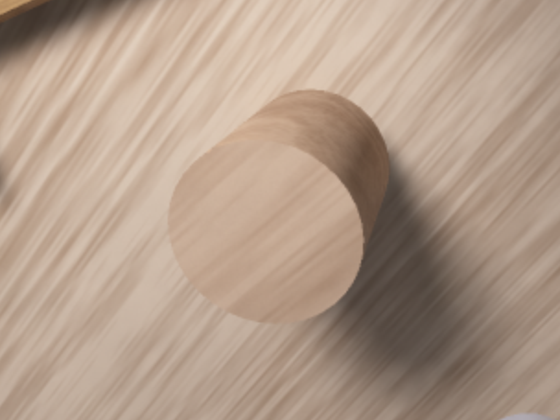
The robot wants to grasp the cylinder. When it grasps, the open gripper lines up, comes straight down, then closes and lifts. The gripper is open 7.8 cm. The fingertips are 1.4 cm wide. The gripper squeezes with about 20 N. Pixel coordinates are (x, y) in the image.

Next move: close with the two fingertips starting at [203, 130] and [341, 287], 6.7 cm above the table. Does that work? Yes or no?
Yes
